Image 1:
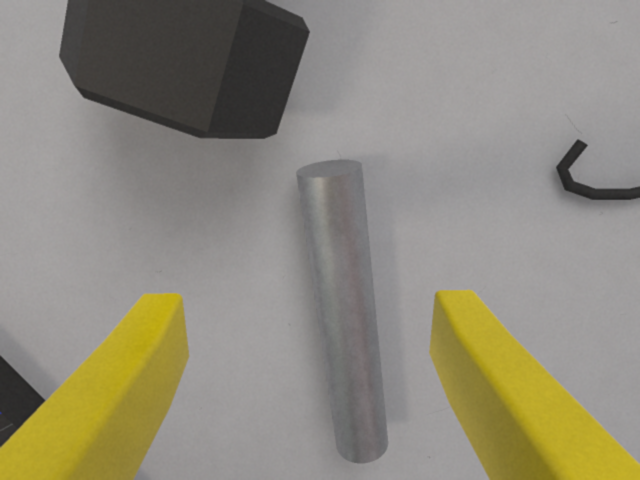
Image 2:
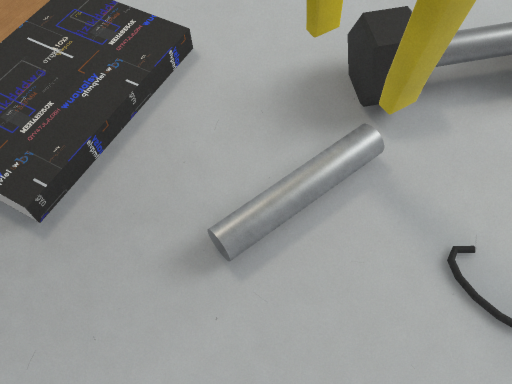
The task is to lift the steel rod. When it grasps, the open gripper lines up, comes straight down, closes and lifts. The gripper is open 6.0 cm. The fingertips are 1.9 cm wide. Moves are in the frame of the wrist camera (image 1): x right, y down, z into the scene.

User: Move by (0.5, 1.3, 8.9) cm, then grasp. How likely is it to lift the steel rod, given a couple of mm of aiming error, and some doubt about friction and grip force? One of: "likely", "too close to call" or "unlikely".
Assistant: too close to call
